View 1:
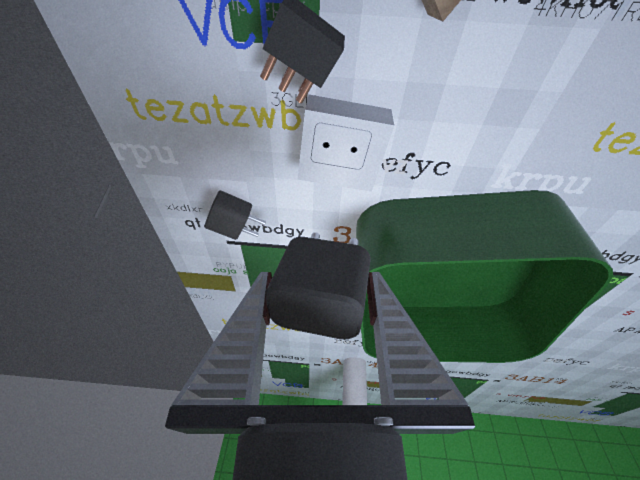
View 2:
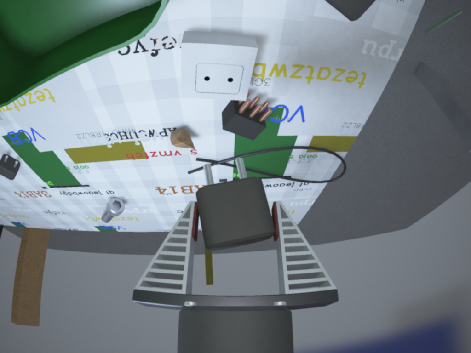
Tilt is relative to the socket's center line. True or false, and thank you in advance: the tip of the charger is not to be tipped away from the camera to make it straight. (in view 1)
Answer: True

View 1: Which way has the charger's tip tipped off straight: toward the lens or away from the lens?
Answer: Away from the lens, by 10°.

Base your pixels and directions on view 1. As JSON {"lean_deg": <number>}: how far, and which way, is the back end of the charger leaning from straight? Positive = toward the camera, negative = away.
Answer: {"lean_deg": 10}

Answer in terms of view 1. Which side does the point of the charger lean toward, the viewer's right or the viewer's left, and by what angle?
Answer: The viewer's right, 8°

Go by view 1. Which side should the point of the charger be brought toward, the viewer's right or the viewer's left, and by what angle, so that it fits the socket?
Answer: The viewer's left, 8°

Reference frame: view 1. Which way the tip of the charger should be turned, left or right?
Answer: It should be turned to the left.

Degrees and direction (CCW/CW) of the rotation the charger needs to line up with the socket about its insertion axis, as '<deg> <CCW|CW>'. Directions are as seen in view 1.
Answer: 8 CW

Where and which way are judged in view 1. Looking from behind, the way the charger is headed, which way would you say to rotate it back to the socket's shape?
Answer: Clockwise.
